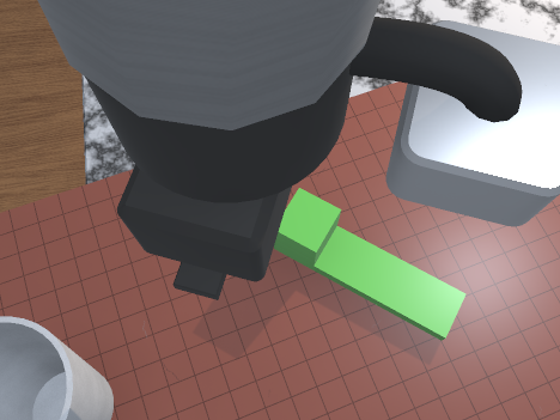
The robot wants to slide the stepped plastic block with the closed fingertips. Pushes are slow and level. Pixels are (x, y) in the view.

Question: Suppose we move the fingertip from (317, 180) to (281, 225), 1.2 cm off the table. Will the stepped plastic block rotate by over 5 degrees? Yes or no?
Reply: Yes
